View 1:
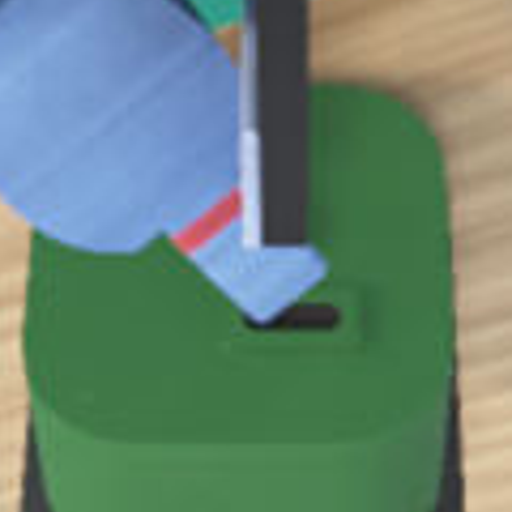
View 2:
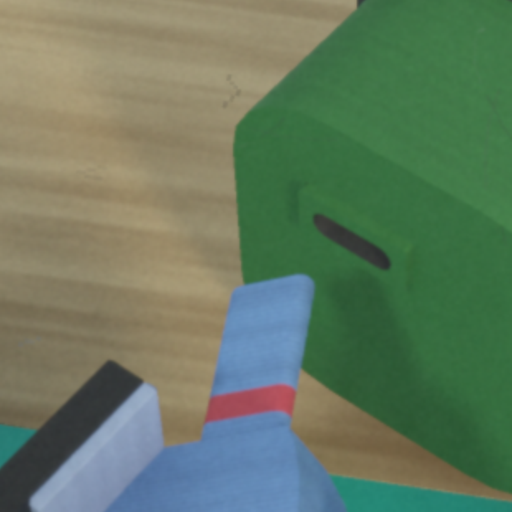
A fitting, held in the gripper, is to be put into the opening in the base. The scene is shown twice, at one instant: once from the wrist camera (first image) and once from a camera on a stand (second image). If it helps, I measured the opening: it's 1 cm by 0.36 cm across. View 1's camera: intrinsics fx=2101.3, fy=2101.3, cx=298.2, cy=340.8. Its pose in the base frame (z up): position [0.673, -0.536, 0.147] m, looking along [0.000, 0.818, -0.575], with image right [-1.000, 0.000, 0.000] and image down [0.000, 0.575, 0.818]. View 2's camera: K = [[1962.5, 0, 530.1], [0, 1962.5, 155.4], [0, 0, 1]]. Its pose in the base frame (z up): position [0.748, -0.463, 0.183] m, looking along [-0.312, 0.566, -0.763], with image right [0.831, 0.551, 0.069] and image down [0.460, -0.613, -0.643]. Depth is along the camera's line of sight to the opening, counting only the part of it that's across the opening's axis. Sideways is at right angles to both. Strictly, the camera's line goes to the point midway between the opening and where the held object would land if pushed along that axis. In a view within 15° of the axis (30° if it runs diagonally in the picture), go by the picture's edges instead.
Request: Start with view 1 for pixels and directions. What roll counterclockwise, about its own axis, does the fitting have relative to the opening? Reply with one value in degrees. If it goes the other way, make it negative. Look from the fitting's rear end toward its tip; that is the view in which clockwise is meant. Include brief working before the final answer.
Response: Across its tip, its midline runs from x=256, y=317 to x=324, y=263
Matched to the opening, that would run from x=252, y=303 to x=328, y=278
So it's rolled about 26° counterclockwise
Answer: +26
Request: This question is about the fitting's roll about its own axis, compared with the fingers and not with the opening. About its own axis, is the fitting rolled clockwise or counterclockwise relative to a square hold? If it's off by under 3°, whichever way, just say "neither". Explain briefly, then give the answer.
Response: Across its tip, its midline runs from x=256, y=317 to x=324, y=263
Square in the fingers, that would run from x=252, y=303 to x=328, y=278
So it's rolled about 26° counterclockwise
Answer: Counterclockwise
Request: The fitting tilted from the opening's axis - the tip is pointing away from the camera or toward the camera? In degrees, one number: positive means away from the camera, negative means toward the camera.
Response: 0
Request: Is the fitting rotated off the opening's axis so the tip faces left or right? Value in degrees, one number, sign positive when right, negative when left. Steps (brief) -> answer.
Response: Tip at x=290, y=290
30 mm back along its center line: x=112, y=109
If it were straight, that would be at x=289, y=74
The difference has a component of 178.4 px left
At about 12.02 px/mm, that's 178.4 / 12.02 = 14.8 mm
Its rear end leans asin(14.8 / 30) = 30° that way, so its tip points right
Answer: +30
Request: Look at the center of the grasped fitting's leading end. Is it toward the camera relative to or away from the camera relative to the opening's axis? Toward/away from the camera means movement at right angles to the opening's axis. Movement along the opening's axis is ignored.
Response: Toward
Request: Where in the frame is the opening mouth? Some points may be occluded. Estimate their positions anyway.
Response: x=292, y=316
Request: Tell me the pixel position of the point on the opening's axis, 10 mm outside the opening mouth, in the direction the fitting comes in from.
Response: x=291, y=256
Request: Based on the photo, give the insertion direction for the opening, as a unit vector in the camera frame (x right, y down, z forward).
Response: [0.00, 0.58, 0.82]
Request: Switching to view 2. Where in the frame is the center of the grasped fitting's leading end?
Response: x=273, y=287
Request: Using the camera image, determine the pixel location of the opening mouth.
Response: x=351, y=241
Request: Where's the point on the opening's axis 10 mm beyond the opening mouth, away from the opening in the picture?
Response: x=290, y=306
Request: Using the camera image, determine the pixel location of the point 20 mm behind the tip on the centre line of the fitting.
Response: x=239, y=466
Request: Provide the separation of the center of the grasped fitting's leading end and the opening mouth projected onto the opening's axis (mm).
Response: 12.6 mm
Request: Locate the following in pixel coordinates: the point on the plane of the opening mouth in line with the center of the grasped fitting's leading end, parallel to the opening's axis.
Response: x=352, y=205
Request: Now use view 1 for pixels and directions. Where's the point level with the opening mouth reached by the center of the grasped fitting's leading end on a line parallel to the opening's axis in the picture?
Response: x=290, y=366
